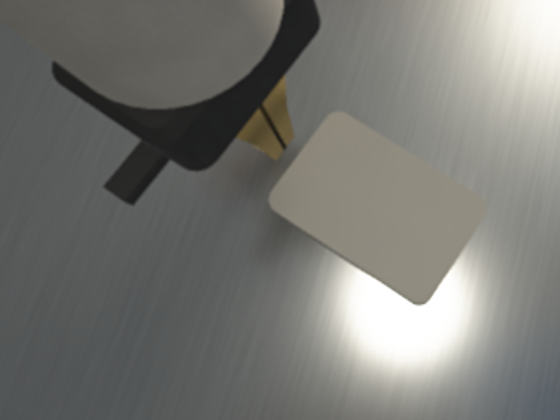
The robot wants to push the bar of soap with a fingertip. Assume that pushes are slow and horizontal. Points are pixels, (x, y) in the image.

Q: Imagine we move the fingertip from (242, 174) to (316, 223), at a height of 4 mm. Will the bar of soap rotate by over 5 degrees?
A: Yes
